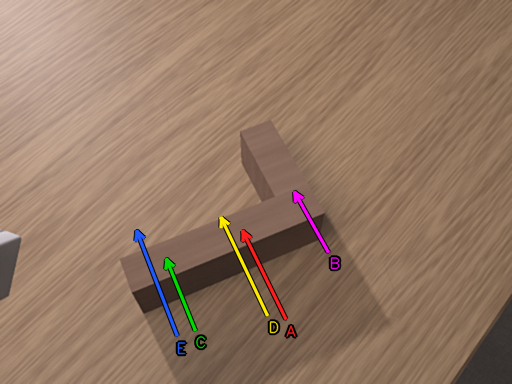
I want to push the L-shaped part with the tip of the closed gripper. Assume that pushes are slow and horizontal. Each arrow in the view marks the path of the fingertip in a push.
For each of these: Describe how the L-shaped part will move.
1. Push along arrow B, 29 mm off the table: It slides, and turns counterclockwise by about 20° (seen from above).
